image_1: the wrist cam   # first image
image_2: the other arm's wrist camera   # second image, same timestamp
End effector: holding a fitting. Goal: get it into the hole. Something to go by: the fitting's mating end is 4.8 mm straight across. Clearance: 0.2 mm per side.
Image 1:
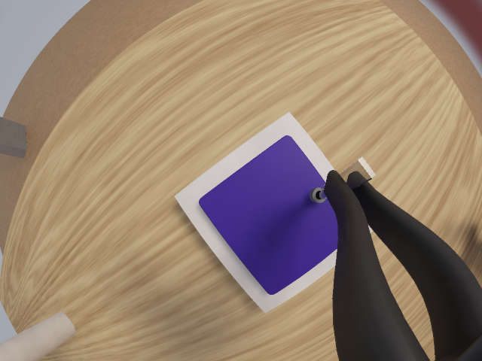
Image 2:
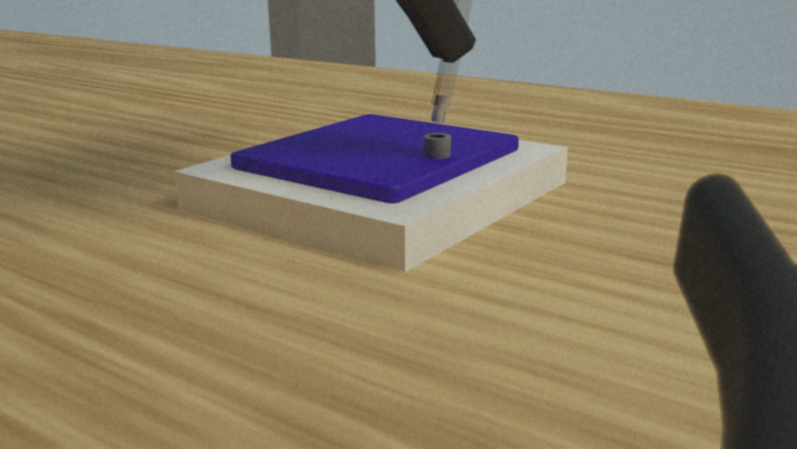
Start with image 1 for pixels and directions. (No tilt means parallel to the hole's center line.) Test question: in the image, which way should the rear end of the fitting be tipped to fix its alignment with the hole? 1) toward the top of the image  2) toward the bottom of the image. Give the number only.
2
